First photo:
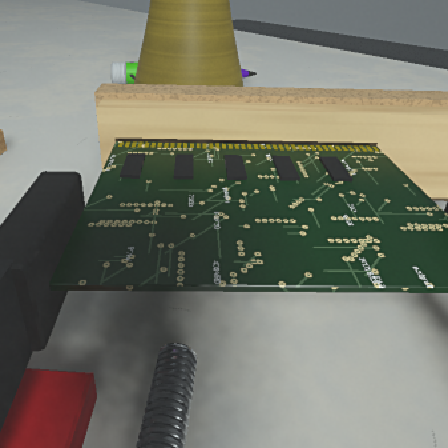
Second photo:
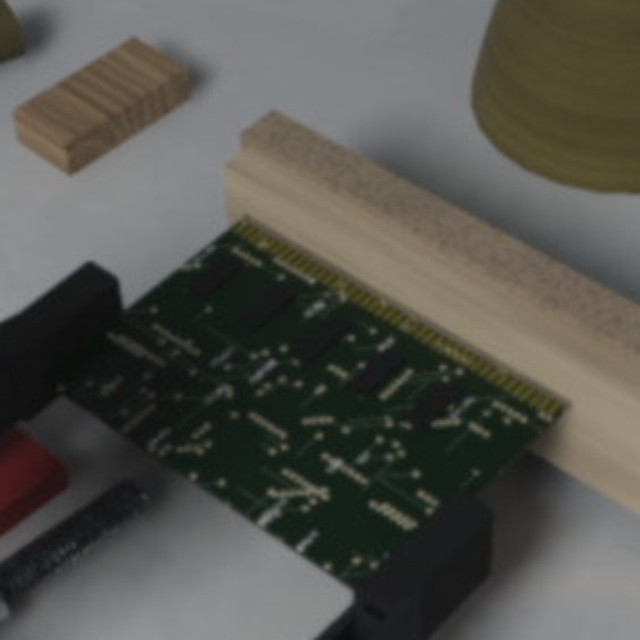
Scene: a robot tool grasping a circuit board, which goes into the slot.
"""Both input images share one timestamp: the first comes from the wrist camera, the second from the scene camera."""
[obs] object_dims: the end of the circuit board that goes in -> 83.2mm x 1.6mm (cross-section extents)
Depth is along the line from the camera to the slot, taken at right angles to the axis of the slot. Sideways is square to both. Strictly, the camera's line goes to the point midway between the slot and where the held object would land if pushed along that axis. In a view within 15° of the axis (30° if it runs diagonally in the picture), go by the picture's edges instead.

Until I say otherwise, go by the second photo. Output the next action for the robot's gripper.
It's lined up and straight, so guide it straight in.
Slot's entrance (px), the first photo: (247, 144)
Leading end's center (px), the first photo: (247, 145)
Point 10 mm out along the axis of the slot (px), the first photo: (251, 158)
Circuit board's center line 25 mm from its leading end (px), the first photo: (259, 188)
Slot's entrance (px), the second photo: (399, 307)
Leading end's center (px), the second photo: (395, 310)
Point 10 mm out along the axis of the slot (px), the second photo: (367, 335)
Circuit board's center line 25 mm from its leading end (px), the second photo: (313, 381)
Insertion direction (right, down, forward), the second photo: [0.64, -0.56, 0.53]
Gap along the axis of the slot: 1 mm
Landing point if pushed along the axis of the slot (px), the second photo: (398, 306)
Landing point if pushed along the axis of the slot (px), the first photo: (246, 144)
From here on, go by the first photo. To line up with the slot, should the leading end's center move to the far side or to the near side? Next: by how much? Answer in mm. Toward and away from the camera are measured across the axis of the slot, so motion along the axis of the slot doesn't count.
0 mm
